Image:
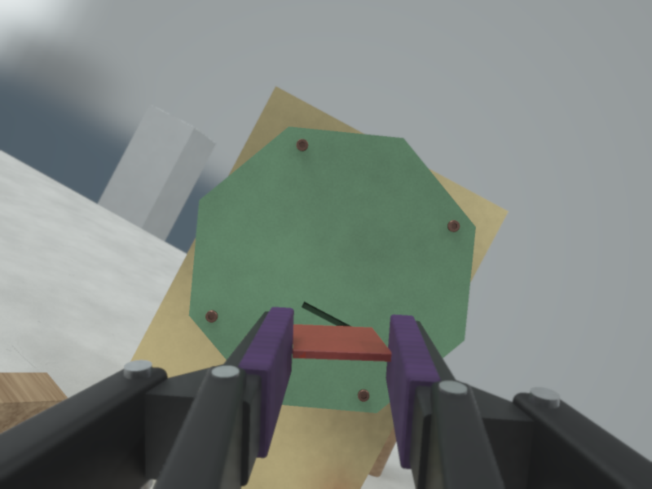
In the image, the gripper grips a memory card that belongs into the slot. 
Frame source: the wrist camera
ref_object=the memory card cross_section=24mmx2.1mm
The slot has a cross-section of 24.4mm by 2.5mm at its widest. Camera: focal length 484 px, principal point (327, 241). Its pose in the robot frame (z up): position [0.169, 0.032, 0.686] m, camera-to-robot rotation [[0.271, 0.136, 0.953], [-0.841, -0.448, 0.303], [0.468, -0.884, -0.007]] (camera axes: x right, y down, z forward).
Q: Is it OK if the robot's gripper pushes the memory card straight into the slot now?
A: Not yet. Swing the memory card's rear end 2° left, pivoting on its leading end. Turn it 25° clockwise, as seen from its rear end. Shift the memory card 1 mm right and 2 mm toward the bottom of the picture. Then slide it straight in.

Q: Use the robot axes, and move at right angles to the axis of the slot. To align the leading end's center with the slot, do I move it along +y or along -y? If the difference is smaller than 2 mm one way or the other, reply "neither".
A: neither

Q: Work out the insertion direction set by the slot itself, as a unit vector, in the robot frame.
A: [0.94, 0.33, 0.00]

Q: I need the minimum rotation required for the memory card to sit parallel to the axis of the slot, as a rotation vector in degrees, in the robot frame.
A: [0, -1, -2]

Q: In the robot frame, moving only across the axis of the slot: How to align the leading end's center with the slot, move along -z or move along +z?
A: -z

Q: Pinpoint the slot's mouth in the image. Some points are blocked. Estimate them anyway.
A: (332, 319)

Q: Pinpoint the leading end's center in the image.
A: (332, 329)

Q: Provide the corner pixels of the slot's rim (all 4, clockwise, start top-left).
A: (304, 301), (363, 332), (360, 338), (301, 307)

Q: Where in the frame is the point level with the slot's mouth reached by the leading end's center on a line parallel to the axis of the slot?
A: (330, 314)
